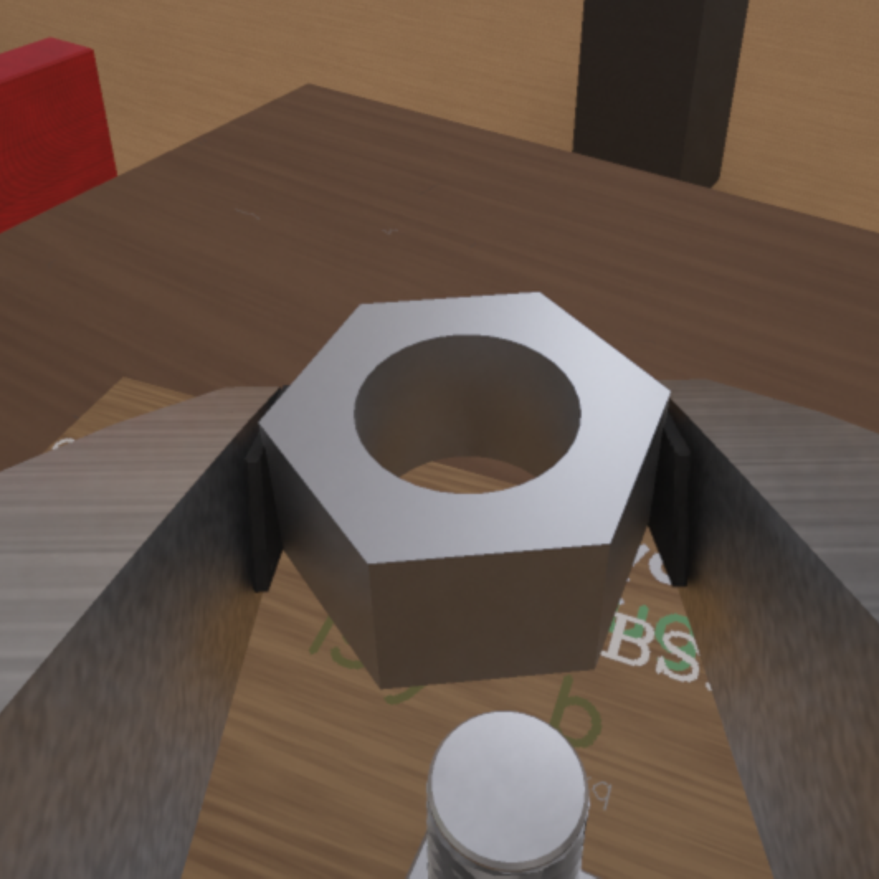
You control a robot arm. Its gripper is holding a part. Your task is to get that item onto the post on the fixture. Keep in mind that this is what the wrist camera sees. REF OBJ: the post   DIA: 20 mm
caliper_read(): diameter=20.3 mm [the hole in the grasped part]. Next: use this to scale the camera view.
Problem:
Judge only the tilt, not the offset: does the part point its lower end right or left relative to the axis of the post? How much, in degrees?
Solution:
Right, 1 deg
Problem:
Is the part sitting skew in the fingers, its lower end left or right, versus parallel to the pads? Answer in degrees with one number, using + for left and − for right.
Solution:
1
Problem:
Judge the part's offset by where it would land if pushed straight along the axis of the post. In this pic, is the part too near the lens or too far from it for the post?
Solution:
Too far
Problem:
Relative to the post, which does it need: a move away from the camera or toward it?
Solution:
toward
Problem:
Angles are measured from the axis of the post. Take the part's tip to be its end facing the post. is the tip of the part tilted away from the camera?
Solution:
yes
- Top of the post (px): (508, 782)
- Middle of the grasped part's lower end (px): (467, 532)
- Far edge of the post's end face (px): (509, 712)
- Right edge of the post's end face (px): (584, 788)
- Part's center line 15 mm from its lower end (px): (467, 422)
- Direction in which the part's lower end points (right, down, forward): [0.02, 0.82, 0.57]
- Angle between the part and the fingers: 67 deg
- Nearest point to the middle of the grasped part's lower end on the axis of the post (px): (522, 546)
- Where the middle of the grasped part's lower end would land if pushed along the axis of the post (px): (463, 767)
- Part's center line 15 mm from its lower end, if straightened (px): (470, 416)
